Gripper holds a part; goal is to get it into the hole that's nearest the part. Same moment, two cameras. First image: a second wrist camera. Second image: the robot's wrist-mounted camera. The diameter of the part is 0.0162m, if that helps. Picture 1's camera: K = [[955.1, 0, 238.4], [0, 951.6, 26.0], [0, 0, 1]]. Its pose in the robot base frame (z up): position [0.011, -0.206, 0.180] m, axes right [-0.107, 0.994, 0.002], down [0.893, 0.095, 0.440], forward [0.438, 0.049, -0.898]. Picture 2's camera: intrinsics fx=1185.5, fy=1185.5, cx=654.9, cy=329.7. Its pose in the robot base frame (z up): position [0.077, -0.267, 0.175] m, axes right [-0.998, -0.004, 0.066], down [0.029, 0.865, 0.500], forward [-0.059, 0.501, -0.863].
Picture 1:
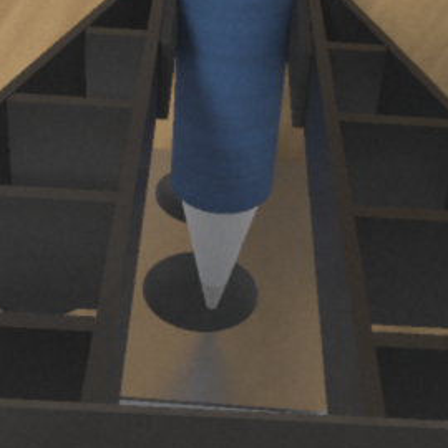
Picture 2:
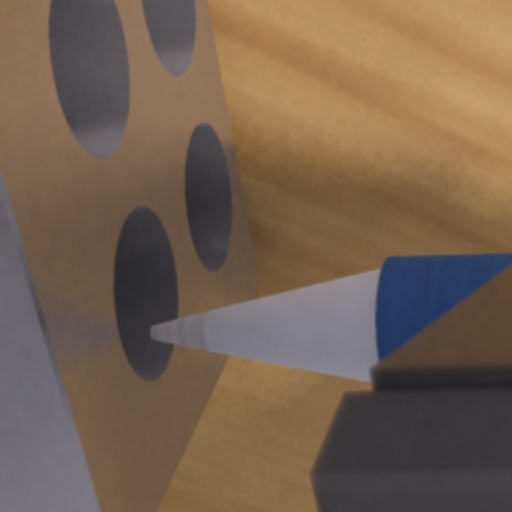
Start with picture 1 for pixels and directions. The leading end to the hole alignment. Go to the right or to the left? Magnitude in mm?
left, 2.2 mm

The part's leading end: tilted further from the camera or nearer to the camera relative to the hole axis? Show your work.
Leading end at (211, 305)
50 mm back along its center line: (231, 61)
If it were straight, that would be at (243, 50)
The difference has a component of 11.3 px nearer to the camera
At about 3.14 px/mm, that's 11.3 / 3.14 = 3.6 mm
Its back end leans asin(3.6 / 50) = 4° that way, so its leading end points further from the camera
Final answer: further

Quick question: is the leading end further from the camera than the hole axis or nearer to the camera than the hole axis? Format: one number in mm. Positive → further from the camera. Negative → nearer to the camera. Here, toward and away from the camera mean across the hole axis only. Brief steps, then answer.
Picture 1: leading end at (211, 305), hole at (200, 289)
Picture 2: leading end at (153, 332), hole at (148, 293)
Let g be the gap along the axis, d the offset away from picture 1's camera, and s the offset to the right in picture 1
s ≈ 2.2 mm
In picture 1 it looks -2.4 mm out along the axis: 0.75 g + 0.66 d - 0.01 s = -2.4
In picture 2 it looks 0.4 mm out along the axis: 0.94 g + 0.31 d + 0.14 s = 0.4
Solving: g = 2.1 mm, d = -5.9 mm
Final answer: -5.9

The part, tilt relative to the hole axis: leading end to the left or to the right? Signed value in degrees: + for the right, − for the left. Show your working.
Leading end at (211, 305)
50 mm back along its center line: (231, 61)
If it were straight, that would be at (243, 50)
The difference has a component of 10.9 px to the left
At about 6.77 px/mm, that's 10.9 / 6.77 = 1.6 mm
Its back end leans asin(1.6 / 50) = 2° that way, so its leading end points to the right
Final answer: 2

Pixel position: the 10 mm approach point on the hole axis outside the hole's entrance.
(205, 245)

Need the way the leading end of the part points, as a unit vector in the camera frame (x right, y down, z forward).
[-0.07, 0.86, 0.50]

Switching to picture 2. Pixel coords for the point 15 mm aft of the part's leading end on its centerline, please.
(282, 329)

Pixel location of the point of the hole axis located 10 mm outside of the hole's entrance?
(233, 291)

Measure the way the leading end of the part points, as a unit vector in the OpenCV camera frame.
[-1.00, 0.03, 0.02]

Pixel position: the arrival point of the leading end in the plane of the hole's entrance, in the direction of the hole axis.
(136, 333)

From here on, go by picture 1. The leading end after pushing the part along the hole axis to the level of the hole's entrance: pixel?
(210, 314)

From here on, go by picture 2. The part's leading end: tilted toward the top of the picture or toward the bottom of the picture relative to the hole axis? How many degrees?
0°

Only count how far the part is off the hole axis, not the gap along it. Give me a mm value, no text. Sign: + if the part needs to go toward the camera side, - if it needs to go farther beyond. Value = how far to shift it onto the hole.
-4.3

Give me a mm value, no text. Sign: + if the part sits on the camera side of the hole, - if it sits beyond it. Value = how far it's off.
4.3
